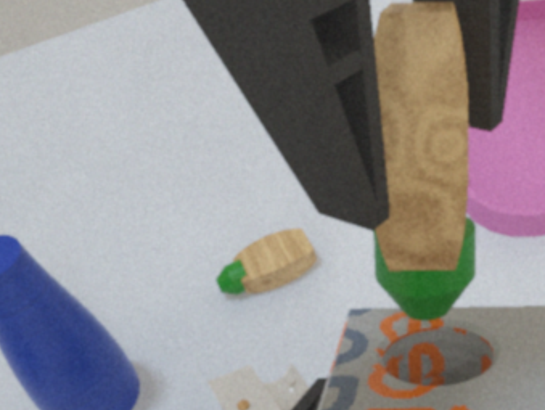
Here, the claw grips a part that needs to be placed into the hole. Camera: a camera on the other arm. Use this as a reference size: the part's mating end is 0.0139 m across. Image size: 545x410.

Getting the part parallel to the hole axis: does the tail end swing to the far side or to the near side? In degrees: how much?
0.0 degrees
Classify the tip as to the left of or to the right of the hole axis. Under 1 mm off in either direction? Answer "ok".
Left
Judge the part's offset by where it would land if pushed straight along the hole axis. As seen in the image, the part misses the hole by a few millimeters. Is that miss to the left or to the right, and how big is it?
To the left, 1.5 mm
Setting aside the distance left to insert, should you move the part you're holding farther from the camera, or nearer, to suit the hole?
Nearer
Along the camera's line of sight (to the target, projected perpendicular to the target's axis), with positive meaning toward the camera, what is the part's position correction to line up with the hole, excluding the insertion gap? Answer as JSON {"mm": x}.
{"mm": 1.4}
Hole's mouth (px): (438, 350)
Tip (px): (426, 309)
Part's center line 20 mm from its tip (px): (423, 173)
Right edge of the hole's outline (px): (493, 347)
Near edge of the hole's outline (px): (439, 382)
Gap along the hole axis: 5.6 mm
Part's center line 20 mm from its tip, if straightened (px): (423, 173)
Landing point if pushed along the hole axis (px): (427, 345)
